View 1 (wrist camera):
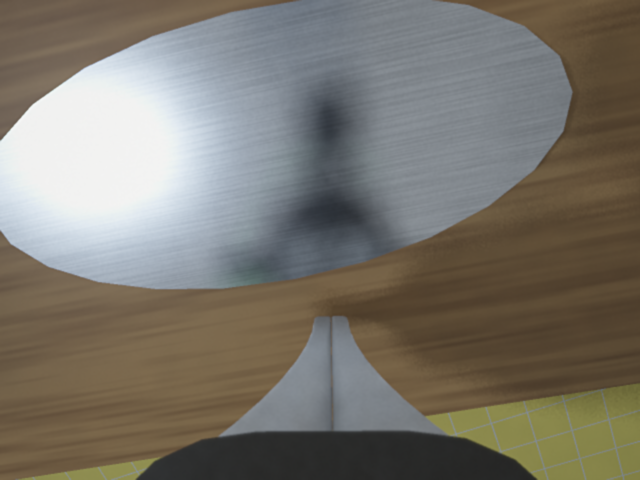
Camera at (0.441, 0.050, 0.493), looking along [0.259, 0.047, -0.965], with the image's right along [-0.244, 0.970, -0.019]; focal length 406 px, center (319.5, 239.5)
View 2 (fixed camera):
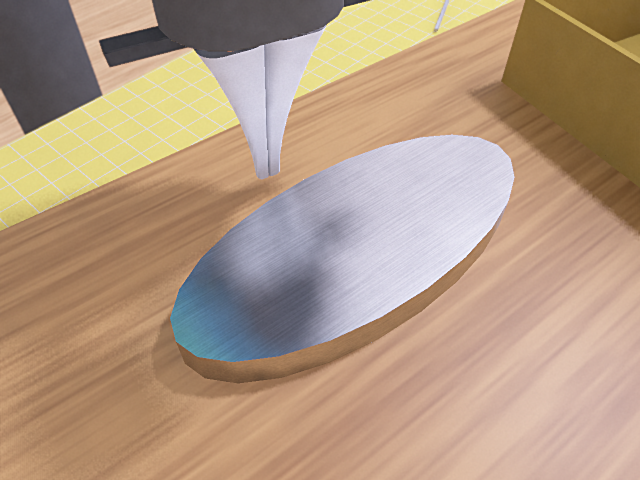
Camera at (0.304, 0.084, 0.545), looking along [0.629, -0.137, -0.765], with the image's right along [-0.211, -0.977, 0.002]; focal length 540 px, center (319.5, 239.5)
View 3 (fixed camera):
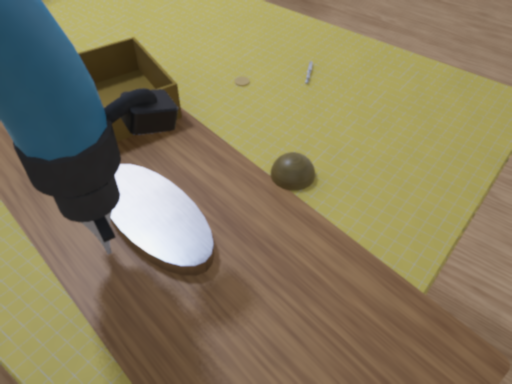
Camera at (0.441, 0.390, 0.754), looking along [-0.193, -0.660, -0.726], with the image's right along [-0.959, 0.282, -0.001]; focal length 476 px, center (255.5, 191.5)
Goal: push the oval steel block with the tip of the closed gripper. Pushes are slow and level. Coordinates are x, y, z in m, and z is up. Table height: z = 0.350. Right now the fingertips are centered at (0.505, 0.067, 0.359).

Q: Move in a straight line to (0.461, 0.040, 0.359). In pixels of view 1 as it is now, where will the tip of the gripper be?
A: (285, 182)

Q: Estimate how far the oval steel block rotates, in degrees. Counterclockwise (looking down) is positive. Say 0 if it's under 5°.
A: 0
